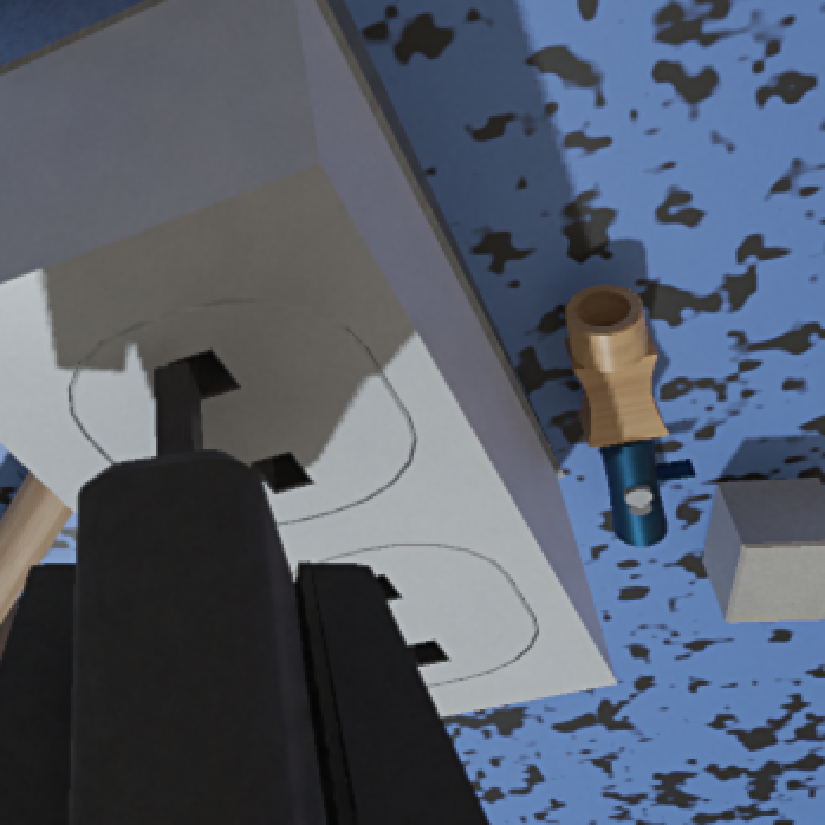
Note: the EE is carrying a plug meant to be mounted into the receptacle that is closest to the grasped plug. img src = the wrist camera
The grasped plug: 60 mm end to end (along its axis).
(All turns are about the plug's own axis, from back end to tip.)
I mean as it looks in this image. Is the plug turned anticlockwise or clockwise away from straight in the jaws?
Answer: Anticlockwise
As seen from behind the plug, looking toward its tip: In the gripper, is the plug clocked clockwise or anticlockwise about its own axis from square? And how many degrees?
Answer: Anticlockwise, 14.1 degrees
